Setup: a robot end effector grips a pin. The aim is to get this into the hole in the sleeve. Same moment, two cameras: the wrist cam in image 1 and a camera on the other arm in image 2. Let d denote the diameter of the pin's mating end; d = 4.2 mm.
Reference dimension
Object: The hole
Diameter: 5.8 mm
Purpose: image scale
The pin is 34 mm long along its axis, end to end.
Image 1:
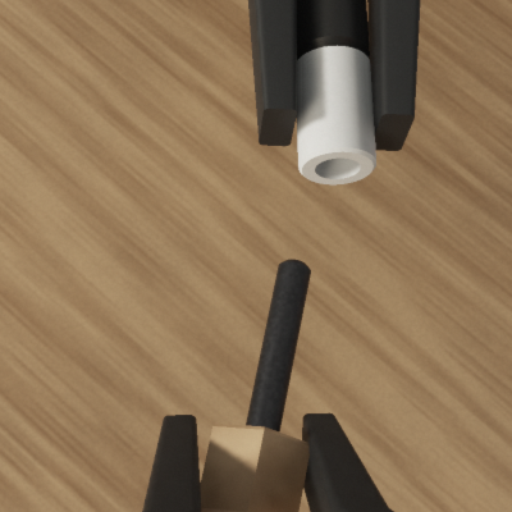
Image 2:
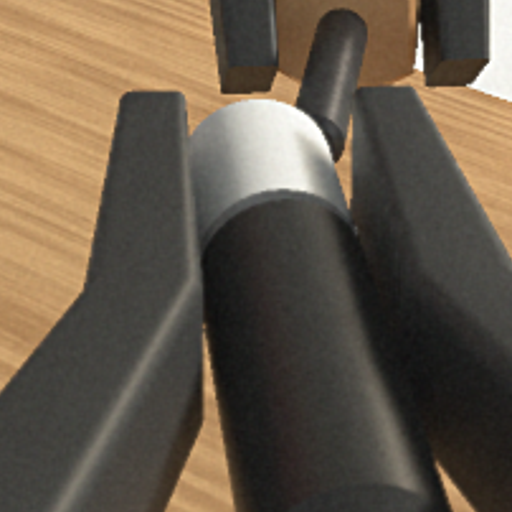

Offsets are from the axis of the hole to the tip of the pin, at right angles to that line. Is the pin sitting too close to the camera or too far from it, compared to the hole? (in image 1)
Too far

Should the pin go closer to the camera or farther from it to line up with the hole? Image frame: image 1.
Closer

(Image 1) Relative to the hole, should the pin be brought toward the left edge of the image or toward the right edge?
It should be brought toward the right edge.

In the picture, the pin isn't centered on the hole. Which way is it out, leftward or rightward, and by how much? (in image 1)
Leftward, 6 mm

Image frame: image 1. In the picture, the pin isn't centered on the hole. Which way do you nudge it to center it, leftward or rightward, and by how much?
Rightward, 6 mm

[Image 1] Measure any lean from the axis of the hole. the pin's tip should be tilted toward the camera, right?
yes

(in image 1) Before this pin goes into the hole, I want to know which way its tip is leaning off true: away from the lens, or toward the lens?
Away from the lens

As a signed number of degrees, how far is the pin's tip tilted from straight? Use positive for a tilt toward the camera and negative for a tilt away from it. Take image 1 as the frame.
-2.4°

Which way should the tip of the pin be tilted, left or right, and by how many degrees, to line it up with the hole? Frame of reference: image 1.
Left, 12.7 degrees
